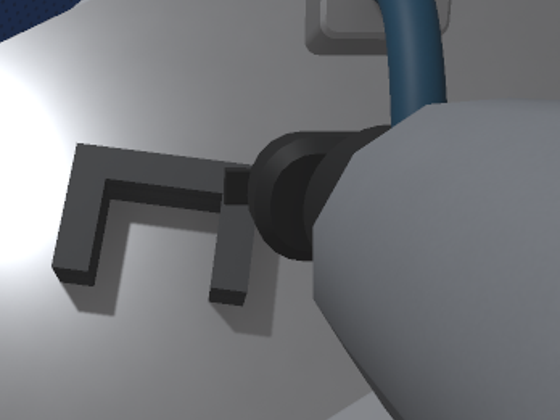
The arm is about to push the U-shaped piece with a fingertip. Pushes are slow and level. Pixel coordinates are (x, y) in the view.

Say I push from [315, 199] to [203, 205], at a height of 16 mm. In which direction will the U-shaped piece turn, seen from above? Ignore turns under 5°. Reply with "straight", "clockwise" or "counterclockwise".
straight
